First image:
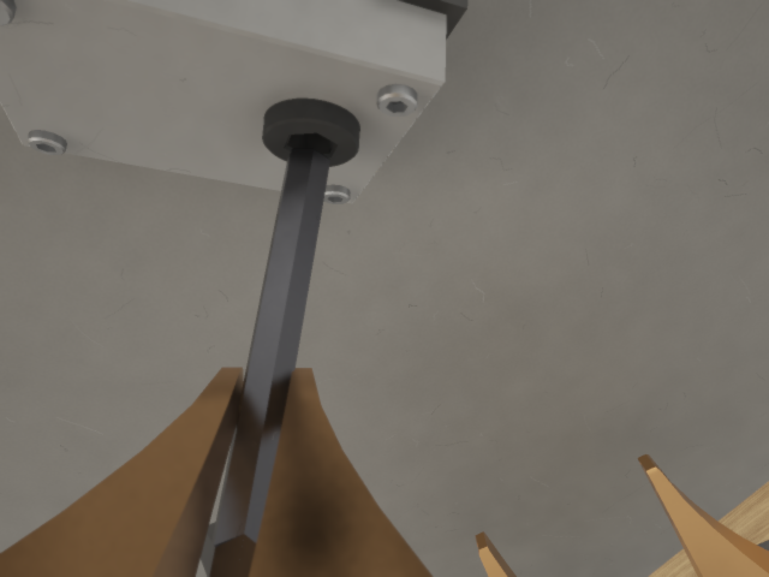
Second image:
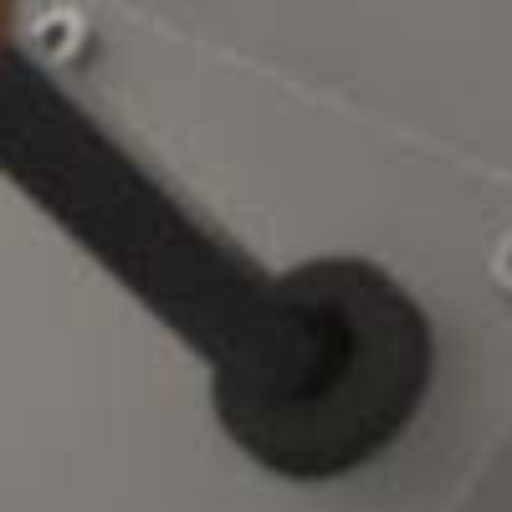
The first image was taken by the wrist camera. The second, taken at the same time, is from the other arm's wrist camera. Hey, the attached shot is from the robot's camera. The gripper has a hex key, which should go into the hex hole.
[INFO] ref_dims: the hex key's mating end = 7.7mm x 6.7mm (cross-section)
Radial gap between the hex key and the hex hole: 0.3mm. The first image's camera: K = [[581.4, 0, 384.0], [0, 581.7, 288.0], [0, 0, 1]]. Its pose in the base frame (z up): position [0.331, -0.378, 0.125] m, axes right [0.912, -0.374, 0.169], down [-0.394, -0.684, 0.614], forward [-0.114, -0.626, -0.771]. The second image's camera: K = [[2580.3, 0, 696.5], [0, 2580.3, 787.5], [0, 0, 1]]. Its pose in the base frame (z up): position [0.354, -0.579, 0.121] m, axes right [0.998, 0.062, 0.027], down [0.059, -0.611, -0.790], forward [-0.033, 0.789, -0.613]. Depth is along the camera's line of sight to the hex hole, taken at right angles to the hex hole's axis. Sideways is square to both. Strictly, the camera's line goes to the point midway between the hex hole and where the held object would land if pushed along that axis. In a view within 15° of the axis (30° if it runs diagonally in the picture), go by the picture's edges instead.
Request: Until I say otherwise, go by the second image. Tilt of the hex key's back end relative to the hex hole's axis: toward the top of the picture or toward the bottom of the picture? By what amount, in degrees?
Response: Up, 1°
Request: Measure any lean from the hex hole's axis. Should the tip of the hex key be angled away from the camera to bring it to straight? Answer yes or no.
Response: yes
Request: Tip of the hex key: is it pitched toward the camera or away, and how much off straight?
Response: Toward, 6°
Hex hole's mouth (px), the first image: [310, 146]
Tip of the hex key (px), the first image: [309, 157]
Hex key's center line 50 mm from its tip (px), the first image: [253, 461]
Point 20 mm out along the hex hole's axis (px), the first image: [301, 259]
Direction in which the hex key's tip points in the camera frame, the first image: [0.12, -0.94, 0.33]
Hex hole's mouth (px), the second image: [305, 352]
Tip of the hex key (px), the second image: [284, 363]
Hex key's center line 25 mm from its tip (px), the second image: [57, 142]
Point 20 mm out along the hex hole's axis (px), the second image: [141, 198]
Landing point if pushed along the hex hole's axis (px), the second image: [293, 372]
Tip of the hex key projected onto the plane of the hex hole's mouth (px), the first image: [309, 151]
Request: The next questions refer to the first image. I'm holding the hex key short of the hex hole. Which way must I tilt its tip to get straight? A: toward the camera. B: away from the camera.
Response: A
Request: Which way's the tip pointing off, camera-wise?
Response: Away from the camera.
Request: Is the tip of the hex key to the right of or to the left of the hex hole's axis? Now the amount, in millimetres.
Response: Left, 0.1 mm
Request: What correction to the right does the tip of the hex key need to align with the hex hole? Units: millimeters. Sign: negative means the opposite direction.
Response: 0.1
